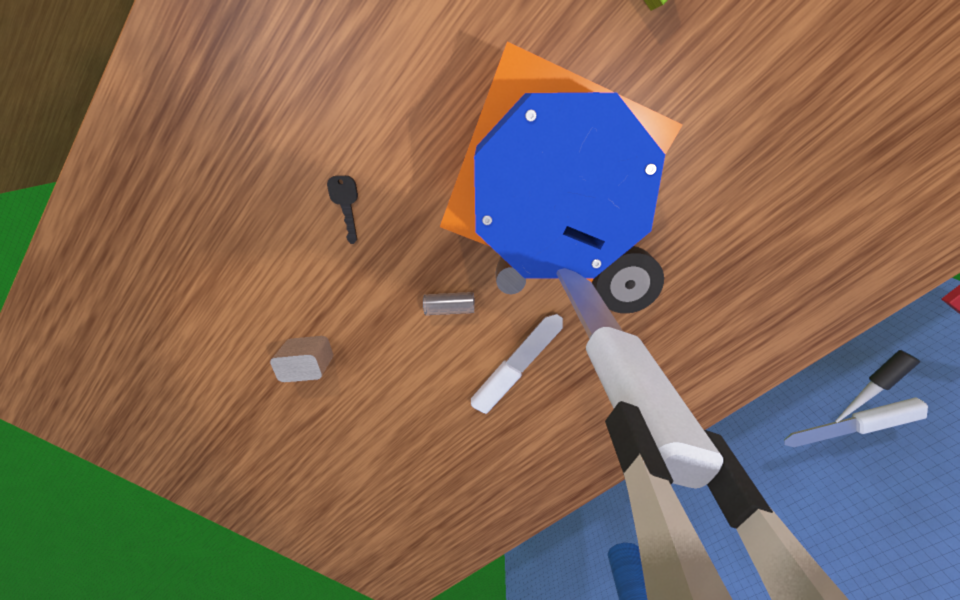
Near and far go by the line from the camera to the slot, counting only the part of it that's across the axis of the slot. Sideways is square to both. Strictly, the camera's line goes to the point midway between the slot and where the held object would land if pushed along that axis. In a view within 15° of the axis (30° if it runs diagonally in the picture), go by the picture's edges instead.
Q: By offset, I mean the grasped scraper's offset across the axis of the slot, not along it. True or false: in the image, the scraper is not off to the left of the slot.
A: False

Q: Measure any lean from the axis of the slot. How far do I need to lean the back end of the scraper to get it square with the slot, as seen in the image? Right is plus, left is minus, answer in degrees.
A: -2°

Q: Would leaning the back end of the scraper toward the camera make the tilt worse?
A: No

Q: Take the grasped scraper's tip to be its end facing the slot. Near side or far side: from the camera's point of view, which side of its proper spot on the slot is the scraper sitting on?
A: Far side

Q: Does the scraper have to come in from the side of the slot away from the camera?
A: Yes
